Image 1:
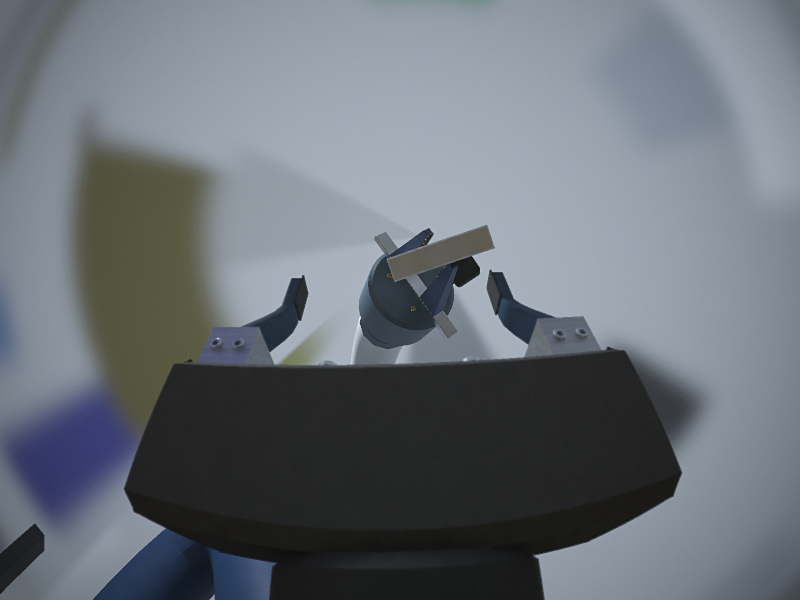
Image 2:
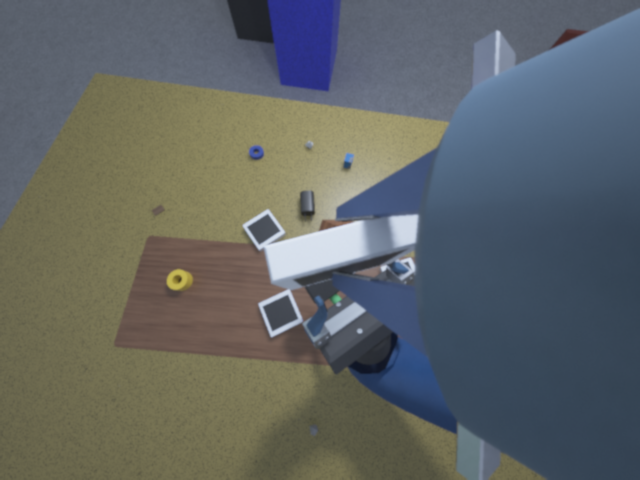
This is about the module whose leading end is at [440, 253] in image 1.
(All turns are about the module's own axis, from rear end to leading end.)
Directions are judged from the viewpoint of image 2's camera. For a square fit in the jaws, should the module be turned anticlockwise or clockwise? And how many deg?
18 degrees clockwise

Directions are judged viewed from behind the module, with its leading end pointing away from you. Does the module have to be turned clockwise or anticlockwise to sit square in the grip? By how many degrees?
18 degrees clockwise

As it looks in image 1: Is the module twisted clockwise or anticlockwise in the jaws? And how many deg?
18 degrees clockwise

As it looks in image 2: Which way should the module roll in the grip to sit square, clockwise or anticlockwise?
clockwise
